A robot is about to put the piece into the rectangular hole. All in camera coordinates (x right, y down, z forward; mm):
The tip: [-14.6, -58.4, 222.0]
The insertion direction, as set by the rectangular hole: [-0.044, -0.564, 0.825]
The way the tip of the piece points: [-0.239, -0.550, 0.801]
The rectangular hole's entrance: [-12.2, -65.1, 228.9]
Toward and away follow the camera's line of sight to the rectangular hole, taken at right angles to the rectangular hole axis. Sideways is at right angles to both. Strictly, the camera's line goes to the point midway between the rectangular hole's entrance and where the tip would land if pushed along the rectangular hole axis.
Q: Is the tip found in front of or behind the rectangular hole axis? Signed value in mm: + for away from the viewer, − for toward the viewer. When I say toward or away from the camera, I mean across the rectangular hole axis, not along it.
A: 1.7

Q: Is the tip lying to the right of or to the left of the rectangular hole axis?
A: Left

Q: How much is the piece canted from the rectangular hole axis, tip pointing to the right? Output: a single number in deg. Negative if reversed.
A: -11
